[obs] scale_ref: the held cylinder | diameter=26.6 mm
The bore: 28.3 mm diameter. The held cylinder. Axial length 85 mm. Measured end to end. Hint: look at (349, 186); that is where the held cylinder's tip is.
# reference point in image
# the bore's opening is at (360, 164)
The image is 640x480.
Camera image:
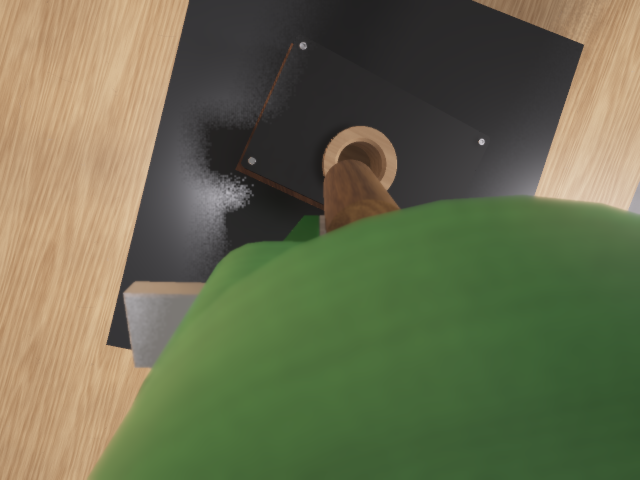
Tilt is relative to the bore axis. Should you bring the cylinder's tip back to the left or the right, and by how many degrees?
The left, 8°
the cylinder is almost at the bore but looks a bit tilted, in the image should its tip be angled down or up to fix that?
its tip should be angled down.
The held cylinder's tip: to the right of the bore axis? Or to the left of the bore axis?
Left
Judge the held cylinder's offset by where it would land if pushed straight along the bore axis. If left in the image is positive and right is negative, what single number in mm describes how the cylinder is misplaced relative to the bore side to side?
+16.2 mm
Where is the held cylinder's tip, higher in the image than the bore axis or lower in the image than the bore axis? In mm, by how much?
Lower, 12.5 mm
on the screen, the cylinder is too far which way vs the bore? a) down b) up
a
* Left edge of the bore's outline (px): (338, 164)
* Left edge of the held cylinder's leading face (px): (323, 185)
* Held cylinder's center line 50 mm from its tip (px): (358, 212)
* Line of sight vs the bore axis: 14 degrees
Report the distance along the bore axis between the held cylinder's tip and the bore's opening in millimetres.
Unclear from nearly end-on: probably 24 to 50 mm. A look from the side would settle it.
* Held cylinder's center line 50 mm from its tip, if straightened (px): (378, 187)
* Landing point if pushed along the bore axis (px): (334, 185)
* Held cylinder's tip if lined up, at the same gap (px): (381, 161)
